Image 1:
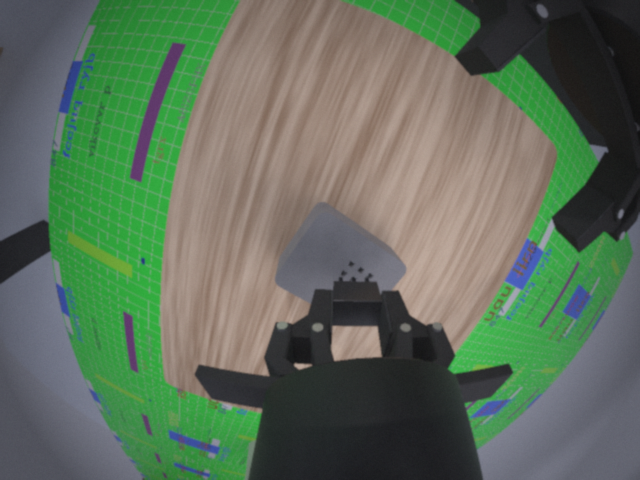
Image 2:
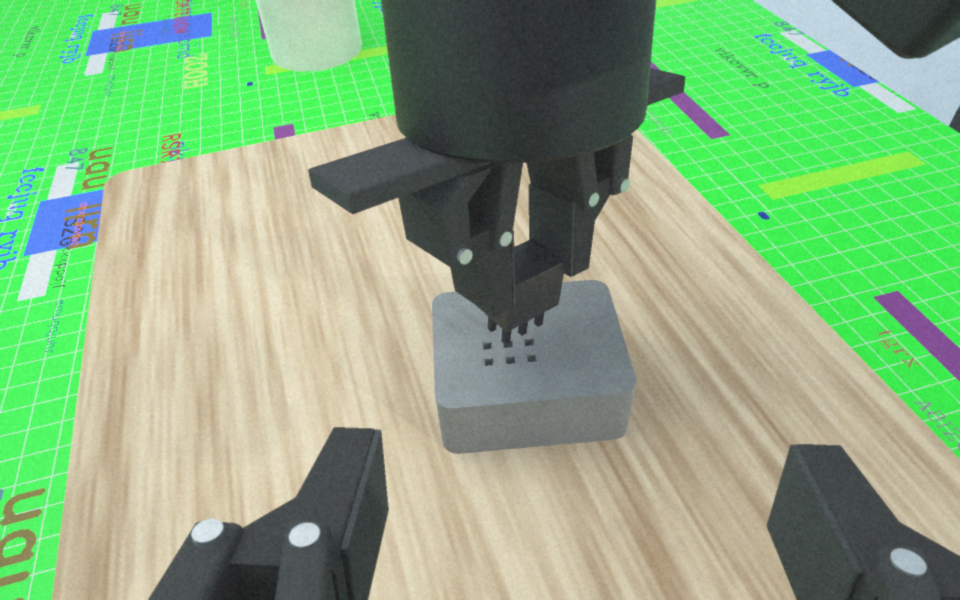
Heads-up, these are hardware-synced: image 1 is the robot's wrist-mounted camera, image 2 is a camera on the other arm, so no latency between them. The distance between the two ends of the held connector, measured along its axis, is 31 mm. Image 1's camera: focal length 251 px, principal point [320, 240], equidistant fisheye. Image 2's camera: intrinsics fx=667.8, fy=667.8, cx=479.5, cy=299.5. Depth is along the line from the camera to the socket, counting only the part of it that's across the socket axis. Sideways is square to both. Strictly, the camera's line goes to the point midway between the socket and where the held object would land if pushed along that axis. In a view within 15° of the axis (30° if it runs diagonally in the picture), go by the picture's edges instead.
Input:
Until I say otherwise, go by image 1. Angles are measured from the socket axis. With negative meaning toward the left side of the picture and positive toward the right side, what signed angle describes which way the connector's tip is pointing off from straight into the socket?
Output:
+6°

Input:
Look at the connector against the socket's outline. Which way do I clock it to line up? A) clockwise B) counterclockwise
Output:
A

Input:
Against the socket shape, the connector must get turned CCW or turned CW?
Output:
CW

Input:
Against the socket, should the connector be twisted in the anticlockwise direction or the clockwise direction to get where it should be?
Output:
clockwise

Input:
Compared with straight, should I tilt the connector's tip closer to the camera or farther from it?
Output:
Closer to the camera.

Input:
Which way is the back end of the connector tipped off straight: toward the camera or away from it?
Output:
The back end is tipped toward the camera.

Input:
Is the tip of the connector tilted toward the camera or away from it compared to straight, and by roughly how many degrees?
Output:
Away from the camera, 3°

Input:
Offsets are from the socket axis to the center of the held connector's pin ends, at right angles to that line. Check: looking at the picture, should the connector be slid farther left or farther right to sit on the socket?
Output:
Farther right
